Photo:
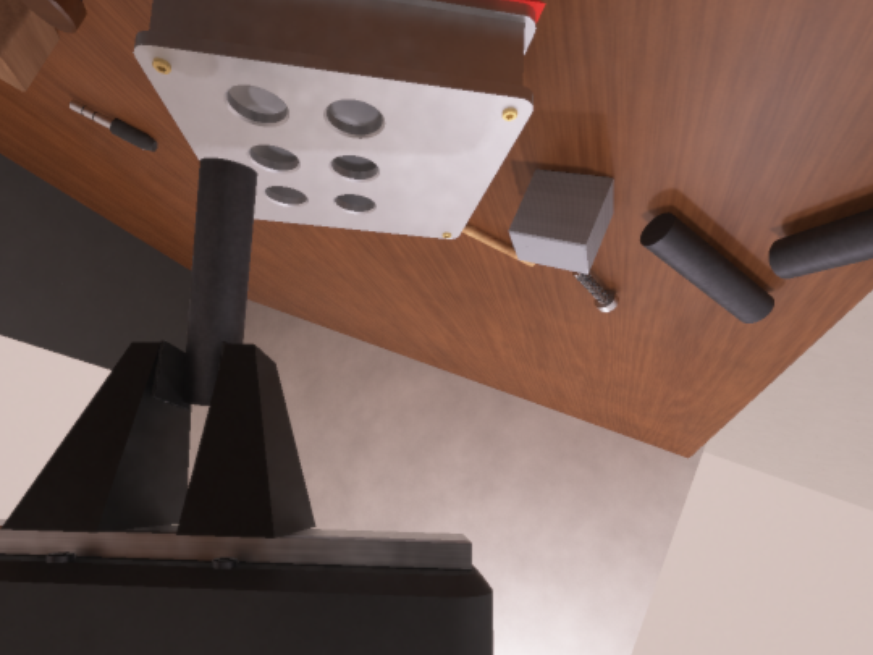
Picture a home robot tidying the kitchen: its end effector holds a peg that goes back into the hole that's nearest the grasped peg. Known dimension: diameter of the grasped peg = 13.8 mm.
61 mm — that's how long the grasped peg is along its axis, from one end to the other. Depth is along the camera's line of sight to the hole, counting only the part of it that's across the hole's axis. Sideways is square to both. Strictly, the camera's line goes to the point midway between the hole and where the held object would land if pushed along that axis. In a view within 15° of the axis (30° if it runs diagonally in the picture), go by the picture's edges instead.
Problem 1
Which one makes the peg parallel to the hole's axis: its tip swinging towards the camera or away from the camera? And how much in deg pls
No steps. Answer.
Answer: away, 11°

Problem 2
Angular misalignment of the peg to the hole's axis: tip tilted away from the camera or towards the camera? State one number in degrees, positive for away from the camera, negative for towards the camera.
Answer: -11
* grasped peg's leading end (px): (229, 168)
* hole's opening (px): (257, 107)
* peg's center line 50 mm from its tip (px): (214, 361)
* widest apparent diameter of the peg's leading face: 59 px
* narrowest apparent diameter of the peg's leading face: 15 px
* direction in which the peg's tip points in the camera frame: [0.11, -0.99, -0.08]
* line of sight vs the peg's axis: 75°
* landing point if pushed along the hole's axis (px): (236, 98)
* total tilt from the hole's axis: 11°
